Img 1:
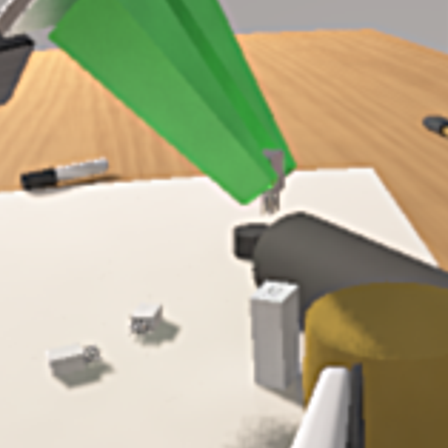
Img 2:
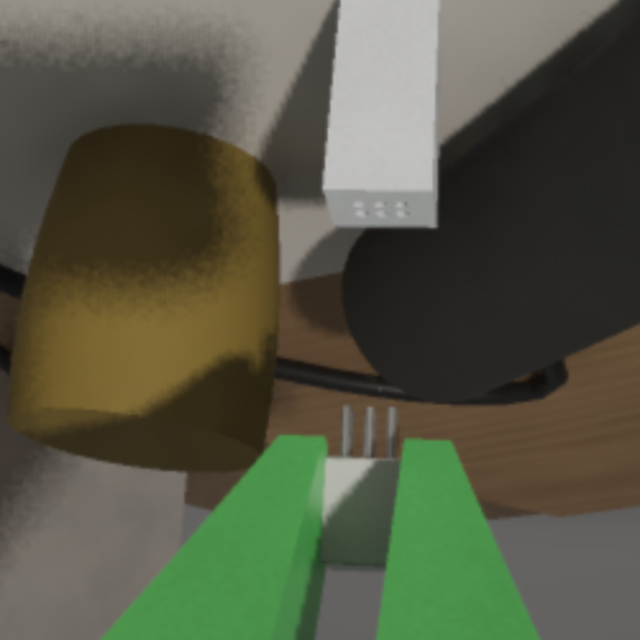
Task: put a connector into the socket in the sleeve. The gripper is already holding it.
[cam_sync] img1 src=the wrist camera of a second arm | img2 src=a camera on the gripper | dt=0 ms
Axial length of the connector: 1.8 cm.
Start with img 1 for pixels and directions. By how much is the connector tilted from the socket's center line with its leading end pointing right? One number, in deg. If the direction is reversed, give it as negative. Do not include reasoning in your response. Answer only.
0.1
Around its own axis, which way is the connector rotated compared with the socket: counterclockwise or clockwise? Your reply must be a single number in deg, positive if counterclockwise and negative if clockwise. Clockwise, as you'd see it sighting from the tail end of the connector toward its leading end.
0.0
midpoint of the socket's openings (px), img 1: (273, 291)
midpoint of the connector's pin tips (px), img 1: (270, 212)
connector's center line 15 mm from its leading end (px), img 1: (268, 163)
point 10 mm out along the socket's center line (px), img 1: (272, 261)
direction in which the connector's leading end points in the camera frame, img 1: [-0.02, 0.90, 0.43]
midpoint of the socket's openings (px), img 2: (381, 209)
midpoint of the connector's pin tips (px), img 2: (370, 410)
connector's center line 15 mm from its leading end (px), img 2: (365, 539)
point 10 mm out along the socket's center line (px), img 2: (377, 284)
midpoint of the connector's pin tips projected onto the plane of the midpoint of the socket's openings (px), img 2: (380, 209)
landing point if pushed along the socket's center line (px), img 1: (273, 291)
